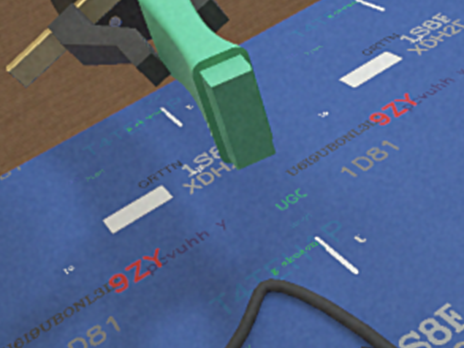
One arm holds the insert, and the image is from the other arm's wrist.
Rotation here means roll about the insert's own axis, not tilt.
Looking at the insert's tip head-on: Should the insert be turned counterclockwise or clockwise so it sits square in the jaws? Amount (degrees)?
22° counterclockwise
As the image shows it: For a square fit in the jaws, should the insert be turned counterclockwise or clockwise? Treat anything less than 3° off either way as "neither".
counterclockwise
